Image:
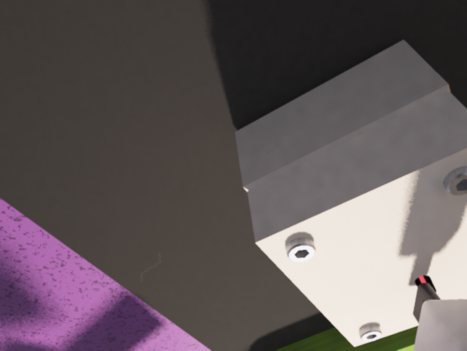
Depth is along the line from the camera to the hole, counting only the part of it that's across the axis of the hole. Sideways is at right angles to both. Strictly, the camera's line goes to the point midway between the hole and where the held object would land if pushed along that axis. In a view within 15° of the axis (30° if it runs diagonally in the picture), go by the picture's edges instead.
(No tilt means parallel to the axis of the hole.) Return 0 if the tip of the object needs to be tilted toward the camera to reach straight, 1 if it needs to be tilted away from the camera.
0
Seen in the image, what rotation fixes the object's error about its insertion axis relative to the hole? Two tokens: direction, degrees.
anticlockwise 31.5
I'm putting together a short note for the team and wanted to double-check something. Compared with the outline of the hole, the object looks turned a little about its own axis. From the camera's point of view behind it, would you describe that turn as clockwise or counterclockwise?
Clockwise
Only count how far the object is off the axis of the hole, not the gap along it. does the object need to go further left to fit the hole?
no
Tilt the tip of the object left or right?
Right
